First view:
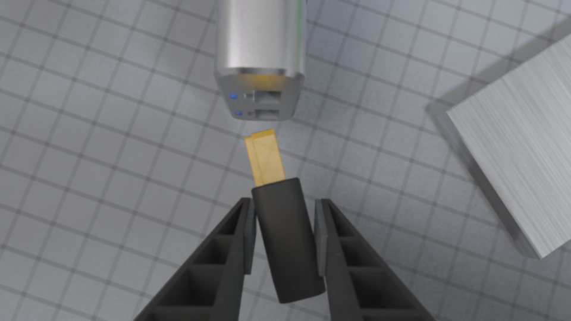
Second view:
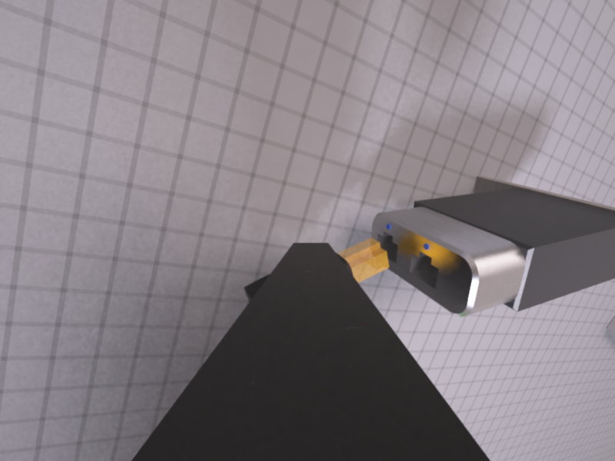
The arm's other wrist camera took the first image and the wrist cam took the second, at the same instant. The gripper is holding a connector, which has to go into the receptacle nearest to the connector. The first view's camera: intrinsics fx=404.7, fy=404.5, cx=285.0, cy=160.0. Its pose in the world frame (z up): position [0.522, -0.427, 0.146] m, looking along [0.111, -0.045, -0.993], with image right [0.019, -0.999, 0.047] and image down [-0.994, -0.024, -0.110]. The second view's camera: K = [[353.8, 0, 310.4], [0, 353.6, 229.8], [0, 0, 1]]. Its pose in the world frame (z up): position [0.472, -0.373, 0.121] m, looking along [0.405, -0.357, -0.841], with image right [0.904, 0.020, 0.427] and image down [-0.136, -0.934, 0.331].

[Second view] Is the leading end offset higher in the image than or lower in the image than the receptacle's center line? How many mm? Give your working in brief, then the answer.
Leading end at [378, 253], receptacle at [386, 248]
Gap along the axis ≈ 6.9 mm
Pushed straight in, it lands at [394, 250]
Its miss has a component of 3.3 px toward the bottom of the picture
Scale that way ≈ 2.74 px/mm
Offset = 3.3 / 2.74 = 1.2 mm
Answer: lower, 1.2 mm
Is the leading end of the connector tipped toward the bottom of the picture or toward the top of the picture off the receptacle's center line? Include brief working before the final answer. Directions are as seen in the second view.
Leading end at [378, 253]
10 mm back along its center line: [354, 264]
If it were straight, that would be at [354, 257]
The difference has a component of 6.6 px toward the bottom of the picture
At about 2.93 px/mm, that's 6.6 / 2.93 = 2.3 mm
Its tail end leans asin(2.3 / 10) = 13° that way, so its leading end points toward the top of the picture
Answer: up
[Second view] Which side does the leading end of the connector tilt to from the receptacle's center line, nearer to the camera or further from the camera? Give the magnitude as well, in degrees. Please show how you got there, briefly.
Leading end at [378, 253]
10 mm back along its center line: [354, 264]
If it were straight, that would be at [354, 257]
The difference has a component of 1.9 px further from the camera
At about 1.46 px/mm, that's 1.9 / 1.46 = 1.3 mm
Its tail end leans asin(1.3 / 10) = 7° that way, so its leading end points nearer to the camera
Answer: nearer, 7°
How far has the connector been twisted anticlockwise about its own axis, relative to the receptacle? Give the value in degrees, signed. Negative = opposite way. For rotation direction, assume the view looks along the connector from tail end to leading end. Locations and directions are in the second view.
2
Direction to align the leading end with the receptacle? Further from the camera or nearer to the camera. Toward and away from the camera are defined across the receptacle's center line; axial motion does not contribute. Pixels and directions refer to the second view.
further
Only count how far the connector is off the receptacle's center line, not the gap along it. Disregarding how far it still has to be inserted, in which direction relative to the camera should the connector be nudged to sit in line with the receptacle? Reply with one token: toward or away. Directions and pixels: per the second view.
away
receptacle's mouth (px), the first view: [266, 114]
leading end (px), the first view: [262, 133]
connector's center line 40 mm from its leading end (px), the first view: [295, 268]
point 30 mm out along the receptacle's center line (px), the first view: [264, 212]
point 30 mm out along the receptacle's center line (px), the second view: [314, 262]
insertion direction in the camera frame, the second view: [0.90, -0.14, 0.41]
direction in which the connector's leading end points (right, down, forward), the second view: [0.88, -0.37, 0.29]
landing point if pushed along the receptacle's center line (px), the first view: [263, 110]
